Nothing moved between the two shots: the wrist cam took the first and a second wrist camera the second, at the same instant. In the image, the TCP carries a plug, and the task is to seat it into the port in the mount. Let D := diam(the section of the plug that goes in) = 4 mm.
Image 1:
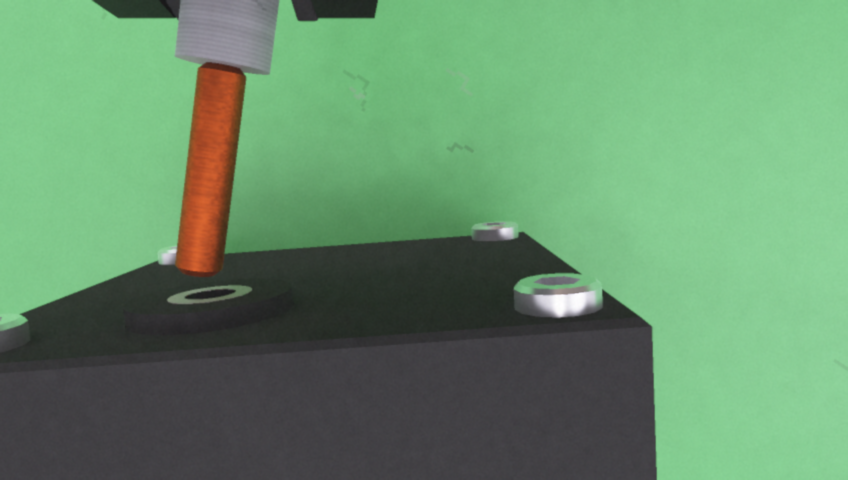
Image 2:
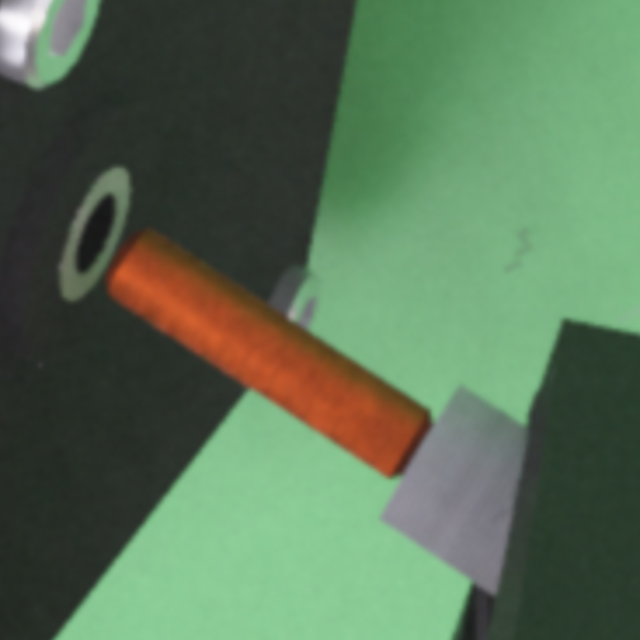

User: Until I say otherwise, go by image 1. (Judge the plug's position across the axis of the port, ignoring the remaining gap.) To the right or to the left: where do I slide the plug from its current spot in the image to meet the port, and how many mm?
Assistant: To the right, 1 mm
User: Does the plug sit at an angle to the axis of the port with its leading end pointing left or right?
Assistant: left
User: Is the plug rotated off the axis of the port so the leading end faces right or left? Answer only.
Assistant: left
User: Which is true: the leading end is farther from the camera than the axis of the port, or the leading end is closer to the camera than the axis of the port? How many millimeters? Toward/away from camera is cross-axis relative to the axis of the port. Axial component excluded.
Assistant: 1 mm closer
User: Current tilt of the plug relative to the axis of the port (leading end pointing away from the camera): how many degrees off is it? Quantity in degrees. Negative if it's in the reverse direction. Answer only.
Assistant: 5
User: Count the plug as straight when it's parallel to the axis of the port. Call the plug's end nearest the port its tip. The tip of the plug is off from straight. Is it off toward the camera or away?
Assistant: away
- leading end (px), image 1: (198, 273)
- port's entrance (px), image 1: (210, 294)
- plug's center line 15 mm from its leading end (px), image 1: (219, 101)
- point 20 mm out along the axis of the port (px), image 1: (184, 68)
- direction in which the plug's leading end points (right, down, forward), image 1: [-0.16, 0.98, 0.12]
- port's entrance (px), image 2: (95, 233)
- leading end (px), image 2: (121, 255)
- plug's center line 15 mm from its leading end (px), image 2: (368, 417)
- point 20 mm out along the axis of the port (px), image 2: (447, 377)
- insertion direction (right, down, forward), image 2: [-0.90, -0.30, 0.32]
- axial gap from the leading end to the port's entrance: 2 mm
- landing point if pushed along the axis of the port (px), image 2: (83, 240)
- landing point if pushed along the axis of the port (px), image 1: (201, 298)
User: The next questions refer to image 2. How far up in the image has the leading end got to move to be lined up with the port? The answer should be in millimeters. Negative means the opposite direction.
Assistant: 1
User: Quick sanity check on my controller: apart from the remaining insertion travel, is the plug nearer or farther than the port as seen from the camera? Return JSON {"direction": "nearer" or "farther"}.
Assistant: {"direction": "nearer"}
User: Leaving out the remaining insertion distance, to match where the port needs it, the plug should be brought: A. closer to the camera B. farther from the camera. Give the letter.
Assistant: B
